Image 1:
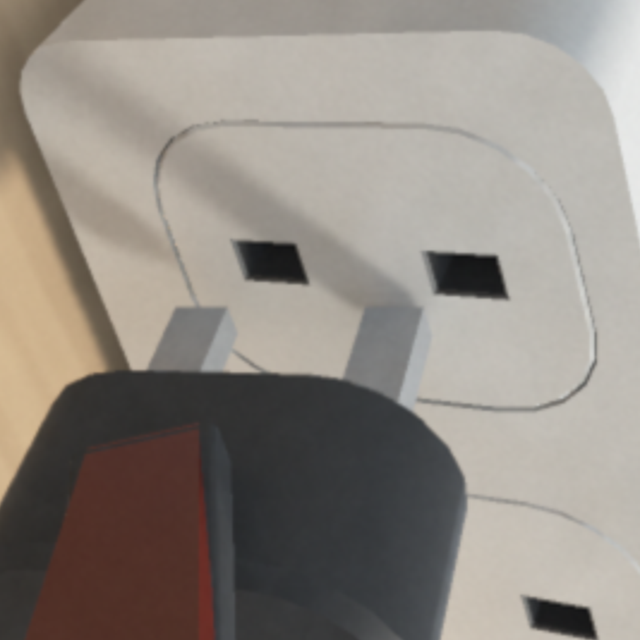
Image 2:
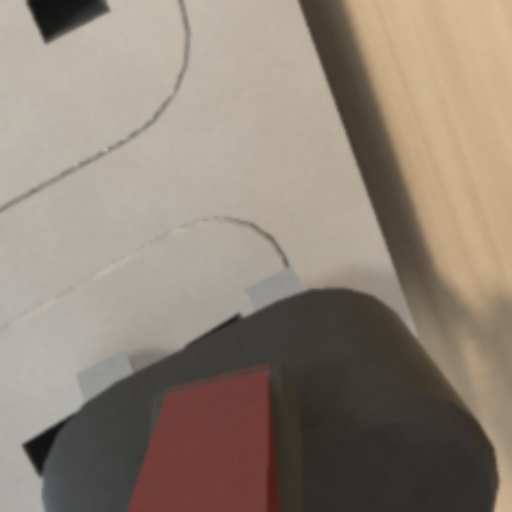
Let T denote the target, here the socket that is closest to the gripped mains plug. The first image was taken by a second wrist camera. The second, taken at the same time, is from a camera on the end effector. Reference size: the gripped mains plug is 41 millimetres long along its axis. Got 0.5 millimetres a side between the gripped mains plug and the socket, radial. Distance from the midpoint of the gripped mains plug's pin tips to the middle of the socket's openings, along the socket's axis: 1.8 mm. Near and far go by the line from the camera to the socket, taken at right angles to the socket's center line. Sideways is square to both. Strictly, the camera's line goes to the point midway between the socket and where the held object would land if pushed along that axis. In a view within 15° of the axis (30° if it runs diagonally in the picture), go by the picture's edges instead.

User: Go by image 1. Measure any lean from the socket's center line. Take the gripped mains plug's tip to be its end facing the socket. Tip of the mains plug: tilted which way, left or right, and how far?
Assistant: 7° to the left
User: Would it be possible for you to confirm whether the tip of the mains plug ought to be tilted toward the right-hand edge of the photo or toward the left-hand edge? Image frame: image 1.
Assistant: It ought to be tilted toward the right-hand edge.
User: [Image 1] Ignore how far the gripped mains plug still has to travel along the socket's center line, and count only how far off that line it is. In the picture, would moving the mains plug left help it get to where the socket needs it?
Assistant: No
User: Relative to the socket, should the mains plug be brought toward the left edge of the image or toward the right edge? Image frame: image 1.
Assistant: It should be brought toward the right edge.
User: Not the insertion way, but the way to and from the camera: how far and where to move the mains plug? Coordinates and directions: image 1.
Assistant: 9.6 mm closer to the camera
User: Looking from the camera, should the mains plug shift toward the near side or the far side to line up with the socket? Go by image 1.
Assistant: Near side
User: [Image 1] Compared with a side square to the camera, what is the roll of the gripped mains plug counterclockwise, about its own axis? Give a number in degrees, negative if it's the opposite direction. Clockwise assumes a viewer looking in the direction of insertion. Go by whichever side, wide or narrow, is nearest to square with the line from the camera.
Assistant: 30
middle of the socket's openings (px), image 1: [363, 268]
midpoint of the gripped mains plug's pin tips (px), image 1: [301, 317]
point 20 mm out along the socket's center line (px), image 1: [289, 408]
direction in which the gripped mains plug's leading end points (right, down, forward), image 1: [0.31, -0.52, 0.79]
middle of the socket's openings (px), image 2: [141, 393]
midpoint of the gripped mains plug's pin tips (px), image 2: [189, 329]
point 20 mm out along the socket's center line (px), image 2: [203, 495]
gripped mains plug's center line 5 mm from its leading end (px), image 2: [200, 352]
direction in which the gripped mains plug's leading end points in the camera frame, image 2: [-0.31, -0.27, 0.91]
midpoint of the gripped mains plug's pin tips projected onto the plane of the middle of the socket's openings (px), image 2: [184, 322]
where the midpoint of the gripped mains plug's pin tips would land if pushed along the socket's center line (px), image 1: [307, 306]
